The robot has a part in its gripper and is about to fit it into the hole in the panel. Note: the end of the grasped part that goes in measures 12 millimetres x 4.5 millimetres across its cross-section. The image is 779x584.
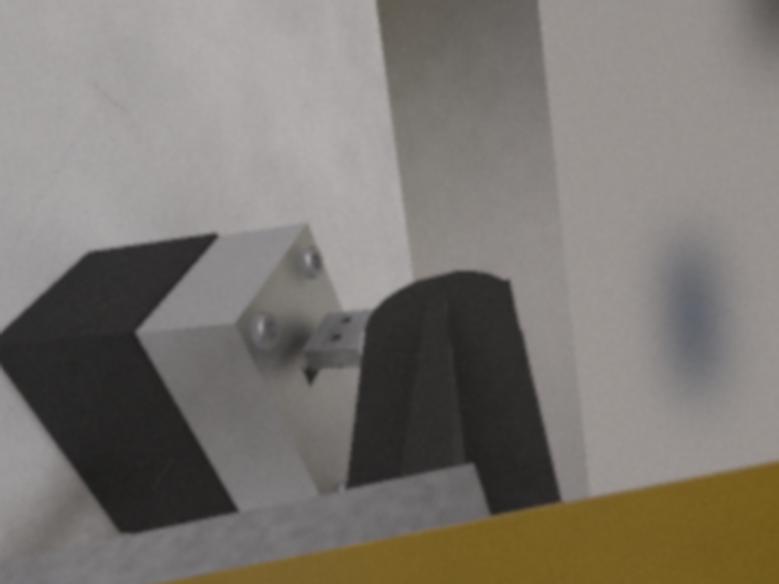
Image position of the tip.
(317, 340)
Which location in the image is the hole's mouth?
(317, 356)
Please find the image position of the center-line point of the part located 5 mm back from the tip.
(342, 339)
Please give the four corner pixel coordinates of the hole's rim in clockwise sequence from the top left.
(324, 325), (333, 346), (310, 388), (300, 366)
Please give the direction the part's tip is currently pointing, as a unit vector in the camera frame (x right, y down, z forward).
[-0.92, 0.06, 0.39]
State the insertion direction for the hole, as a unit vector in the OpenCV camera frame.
[-0.92, 0.07, 0.38]
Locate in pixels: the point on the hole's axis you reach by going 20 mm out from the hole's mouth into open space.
(416, 348)
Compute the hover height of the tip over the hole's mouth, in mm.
2 mm
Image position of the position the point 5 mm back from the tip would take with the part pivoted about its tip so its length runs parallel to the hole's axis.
(342, 338)
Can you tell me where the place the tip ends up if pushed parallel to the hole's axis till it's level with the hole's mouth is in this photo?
(308, 341)
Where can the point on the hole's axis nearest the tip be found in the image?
(326, 355)
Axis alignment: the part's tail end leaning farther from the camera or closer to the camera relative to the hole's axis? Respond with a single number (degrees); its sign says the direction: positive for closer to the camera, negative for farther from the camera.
0
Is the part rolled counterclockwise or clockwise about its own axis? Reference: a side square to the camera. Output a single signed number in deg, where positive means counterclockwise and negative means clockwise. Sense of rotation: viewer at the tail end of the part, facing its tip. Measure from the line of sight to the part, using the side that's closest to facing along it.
34
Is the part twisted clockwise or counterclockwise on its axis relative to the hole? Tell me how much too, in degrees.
clockwise, 1 degree
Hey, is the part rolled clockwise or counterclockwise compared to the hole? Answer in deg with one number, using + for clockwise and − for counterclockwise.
1
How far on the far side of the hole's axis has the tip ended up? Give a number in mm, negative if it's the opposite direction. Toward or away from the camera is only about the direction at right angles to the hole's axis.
-3
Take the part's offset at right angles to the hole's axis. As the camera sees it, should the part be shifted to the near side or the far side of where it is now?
the far side
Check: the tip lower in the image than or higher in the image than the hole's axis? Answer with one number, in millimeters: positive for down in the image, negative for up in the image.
-3
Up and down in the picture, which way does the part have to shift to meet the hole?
Down
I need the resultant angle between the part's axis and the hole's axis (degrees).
1 degree
